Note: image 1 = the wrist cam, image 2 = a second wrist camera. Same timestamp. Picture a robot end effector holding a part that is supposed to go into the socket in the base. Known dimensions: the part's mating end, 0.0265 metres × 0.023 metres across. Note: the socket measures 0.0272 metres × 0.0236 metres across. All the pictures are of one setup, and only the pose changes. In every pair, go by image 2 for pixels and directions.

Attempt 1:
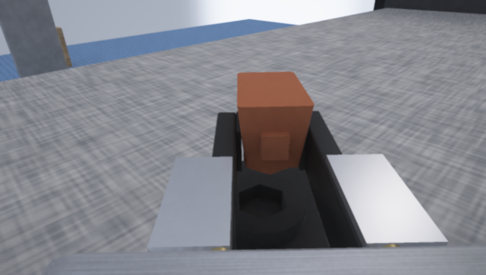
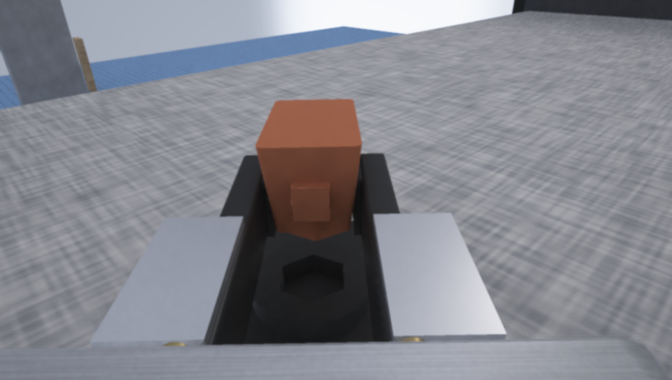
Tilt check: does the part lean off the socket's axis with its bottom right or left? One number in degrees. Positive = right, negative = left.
0
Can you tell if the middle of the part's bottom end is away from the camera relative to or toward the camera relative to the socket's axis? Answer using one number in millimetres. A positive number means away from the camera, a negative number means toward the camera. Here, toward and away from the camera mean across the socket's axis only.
-3.6
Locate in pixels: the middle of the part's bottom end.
x=316, y=225
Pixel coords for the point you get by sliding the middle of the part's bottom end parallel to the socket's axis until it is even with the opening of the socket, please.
x=318, y=282
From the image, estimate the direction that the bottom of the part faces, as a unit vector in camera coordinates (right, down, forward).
[0.02, 0.90, 0.44]

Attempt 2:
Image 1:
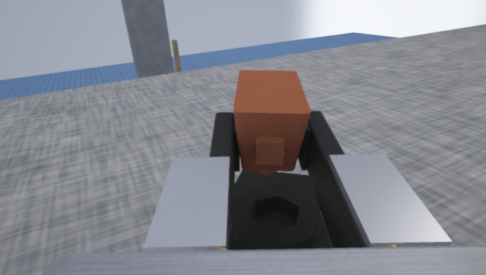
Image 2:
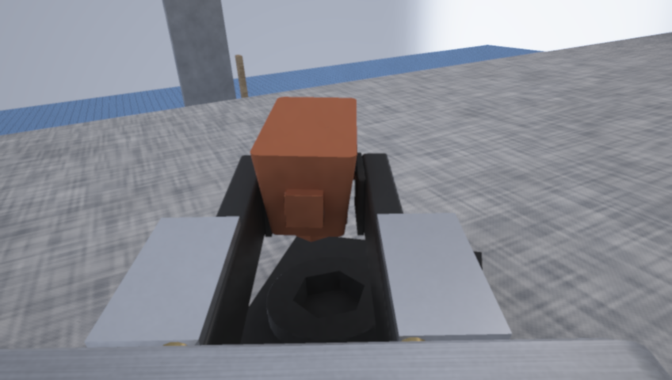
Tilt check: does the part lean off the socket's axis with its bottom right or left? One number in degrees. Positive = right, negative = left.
-3
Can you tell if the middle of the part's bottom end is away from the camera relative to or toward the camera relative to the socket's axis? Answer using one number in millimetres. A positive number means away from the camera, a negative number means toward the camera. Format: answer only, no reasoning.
1.3
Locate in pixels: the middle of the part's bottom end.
x=313, y=224
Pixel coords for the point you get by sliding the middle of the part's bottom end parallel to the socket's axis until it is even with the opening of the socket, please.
x=319, y=291
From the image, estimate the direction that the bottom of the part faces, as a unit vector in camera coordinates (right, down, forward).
[0.00, 0.87, 0.50]
